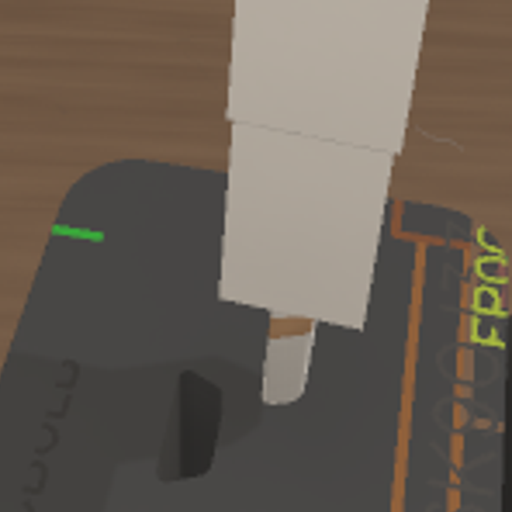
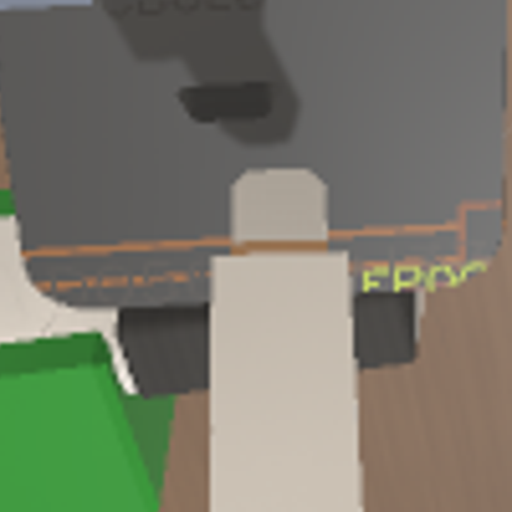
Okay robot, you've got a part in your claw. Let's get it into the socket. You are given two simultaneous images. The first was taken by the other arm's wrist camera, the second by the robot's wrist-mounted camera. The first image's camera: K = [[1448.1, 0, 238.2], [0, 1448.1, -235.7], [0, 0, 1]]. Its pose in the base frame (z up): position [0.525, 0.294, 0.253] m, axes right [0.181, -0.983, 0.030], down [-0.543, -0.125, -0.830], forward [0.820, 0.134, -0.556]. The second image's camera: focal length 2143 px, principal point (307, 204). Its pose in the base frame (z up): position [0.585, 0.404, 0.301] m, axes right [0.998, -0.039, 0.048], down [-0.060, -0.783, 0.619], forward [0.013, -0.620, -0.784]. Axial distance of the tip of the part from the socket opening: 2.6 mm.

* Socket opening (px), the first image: (192, 427)
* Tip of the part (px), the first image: (287, 374)
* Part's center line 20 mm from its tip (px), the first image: (312, 185)
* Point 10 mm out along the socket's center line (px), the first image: (193, 336)
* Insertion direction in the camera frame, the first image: [-0.02, 0.83, 0.55]
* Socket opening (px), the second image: (229, 102)
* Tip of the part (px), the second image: (277, 178)
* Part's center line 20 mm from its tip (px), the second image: (282, 350)
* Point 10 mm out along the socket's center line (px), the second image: (232, 177)
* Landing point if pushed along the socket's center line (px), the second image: (276, 159)
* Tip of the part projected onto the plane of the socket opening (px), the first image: (286, 397)
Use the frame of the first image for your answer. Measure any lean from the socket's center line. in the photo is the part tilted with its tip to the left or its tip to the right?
left
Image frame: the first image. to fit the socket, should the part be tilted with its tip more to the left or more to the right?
right
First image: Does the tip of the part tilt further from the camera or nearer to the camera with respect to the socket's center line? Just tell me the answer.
Further
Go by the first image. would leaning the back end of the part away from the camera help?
yes
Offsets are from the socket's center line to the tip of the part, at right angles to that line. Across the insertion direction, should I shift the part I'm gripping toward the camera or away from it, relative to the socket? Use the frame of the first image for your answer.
I should shift it toward the camera.
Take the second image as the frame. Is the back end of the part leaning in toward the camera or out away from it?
away
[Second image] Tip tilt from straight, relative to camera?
2° toward the camera.
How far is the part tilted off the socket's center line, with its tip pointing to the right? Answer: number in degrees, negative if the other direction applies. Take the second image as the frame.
1
